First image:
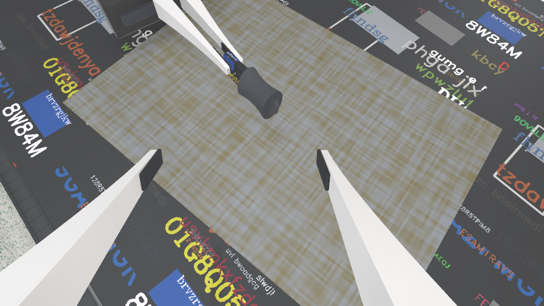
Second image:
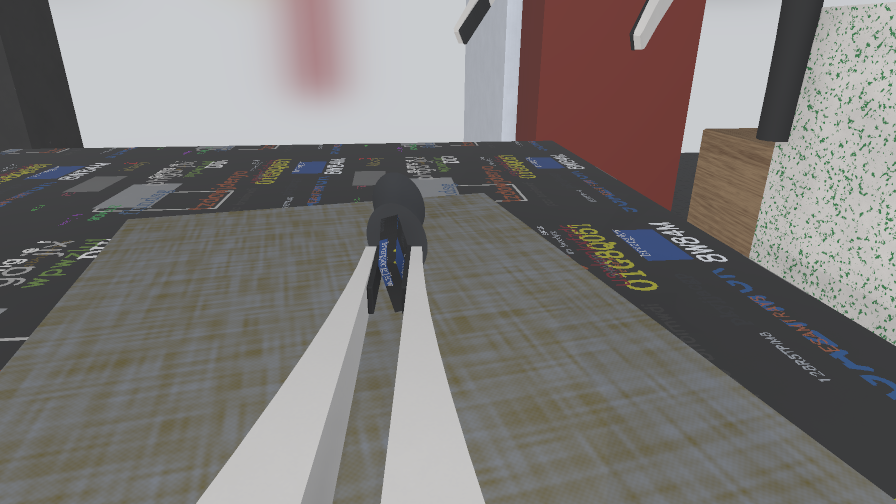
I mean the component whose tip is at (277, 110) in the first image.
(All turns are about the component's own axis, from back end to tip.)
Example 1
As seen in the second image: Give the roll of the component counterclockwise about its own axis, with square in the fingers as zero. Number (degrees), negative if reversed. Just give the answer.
15
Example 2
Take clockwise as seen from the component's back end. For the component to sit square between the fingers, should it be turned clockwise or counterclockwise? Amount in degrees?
Clockwise, 15 deg
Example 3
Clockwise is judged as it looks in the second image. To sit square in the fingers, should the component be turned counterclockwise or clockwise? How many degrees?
Clockwise, 15 deg
